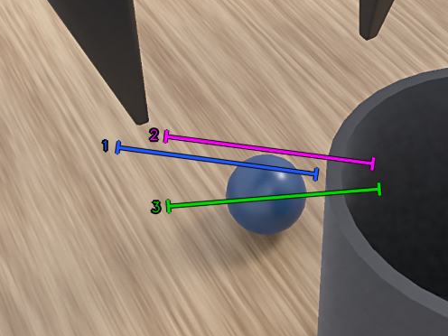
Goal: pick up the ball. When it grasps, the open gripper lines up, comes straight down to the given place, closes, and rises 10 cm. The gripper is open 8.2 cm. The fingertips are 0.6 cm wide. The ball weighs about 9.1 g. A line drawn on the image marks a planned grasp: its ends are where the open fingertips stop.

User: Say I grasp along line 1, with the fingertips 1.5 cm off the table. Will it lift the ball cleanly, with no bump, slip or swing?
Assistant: No
